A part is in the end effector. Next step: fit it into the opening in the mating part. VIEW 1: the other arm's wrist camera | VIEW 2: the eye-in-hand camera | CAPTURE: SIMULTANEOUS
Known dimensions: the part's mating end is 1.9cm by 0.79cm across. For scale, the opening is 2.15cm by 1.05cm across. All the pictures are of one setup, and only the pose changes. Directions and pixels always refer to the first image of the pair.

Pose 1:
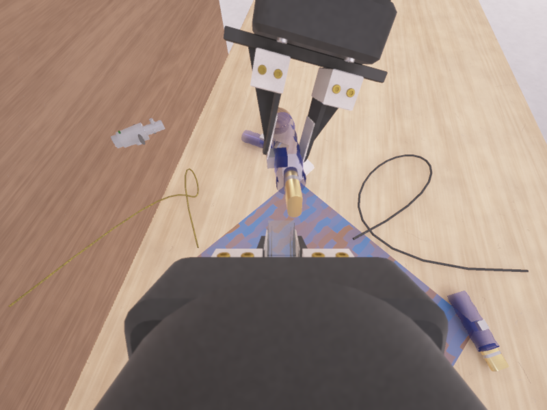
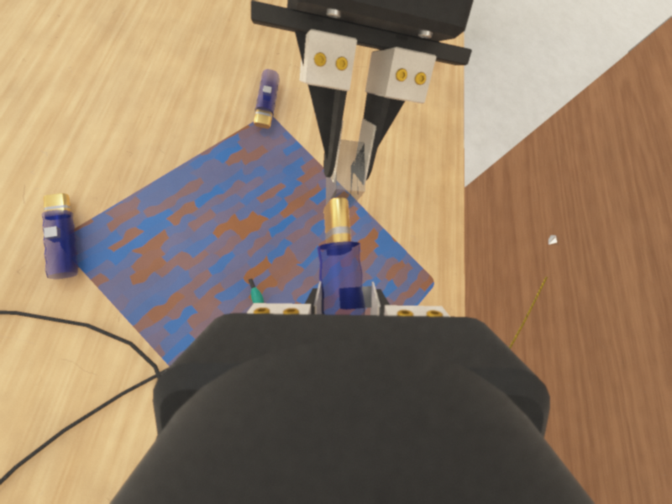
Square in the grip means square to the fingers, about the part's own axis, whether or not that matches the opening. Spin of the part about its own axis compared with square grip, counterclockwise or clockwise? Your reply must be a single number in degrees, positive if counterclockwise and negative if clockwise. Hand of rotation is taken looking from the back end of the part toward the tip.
-16

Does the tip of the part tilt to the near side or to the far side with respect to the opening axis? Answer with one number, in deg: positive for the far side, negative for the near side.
-2

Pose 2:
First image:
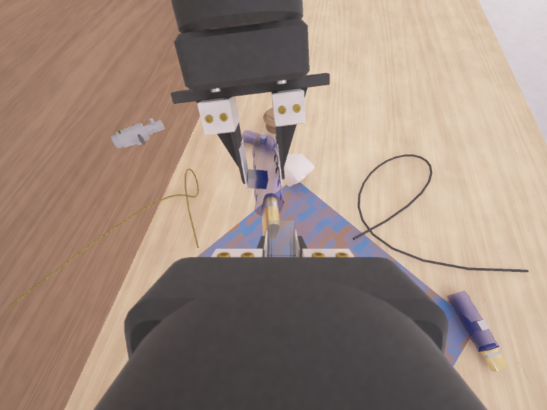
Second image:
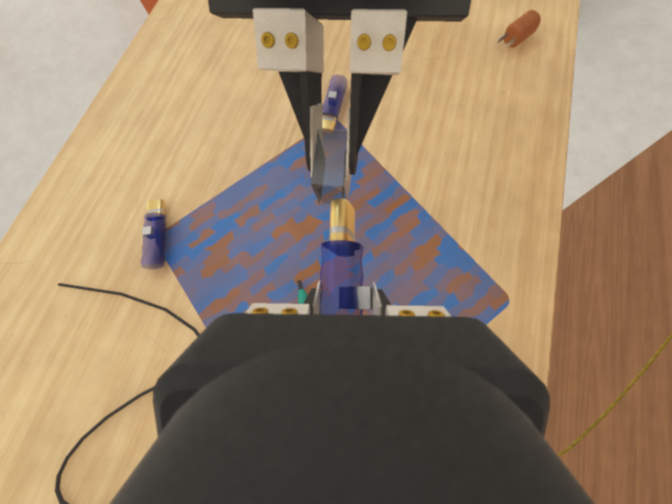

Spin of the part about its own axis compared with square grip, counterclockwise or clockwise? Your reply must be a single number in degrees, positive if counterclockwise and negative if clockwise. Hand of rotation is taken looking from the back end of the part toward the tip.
16

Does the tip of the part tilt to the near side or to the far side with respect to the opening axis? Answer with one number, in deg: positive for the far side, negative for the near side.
0

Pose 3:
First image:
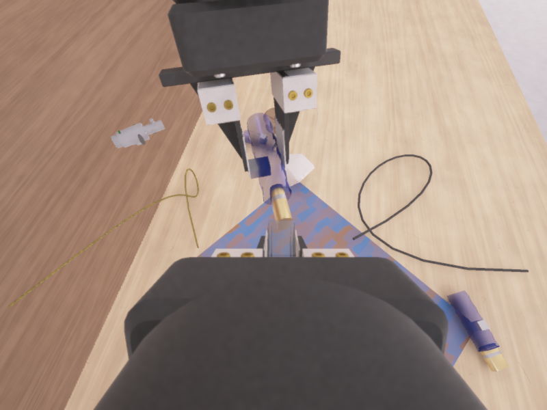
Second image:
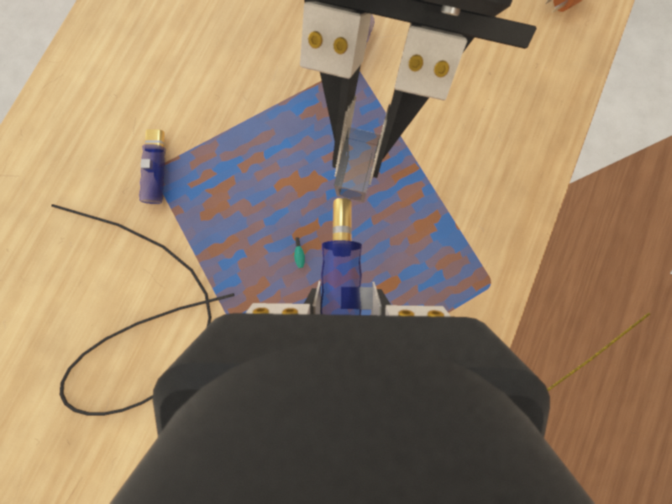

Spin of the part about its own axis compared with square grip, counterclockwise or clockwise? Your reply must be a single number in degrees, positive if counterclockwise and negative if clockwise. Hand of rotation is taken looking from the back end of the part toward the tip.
0

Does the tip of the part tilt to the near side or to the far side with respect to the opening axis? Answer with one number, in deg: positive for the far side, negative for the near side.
12

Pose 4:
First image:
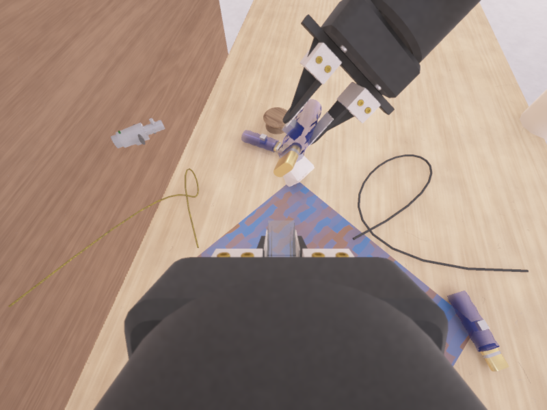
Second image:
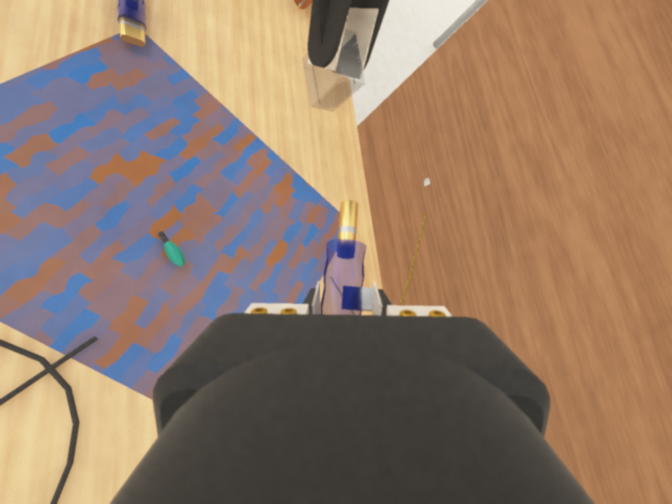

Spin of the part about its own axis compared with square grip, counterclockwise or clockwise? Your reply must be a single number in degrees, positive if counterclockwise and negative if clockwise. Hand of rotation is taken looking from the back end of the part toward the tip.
0

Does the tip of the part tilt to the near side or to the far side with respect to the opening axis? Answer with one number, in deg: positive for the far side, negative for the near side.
0
